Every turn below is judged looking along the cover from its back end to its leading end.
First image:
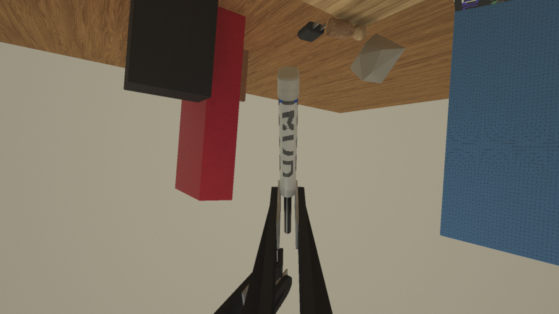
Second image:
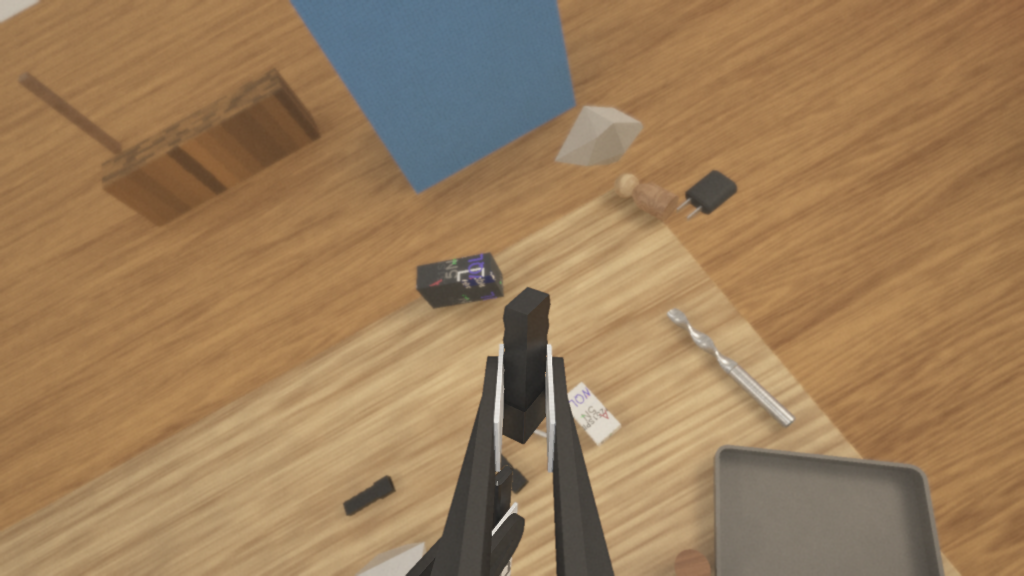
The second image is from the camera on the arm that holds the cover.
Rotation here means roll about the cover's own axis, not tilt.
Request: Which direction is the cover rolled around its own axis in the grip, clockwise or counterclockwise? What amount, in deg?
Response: clockwise, 30°

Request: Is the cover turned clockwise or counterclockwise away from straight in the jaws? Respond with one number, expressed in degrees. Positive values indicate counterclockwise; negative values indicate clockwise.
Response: -30
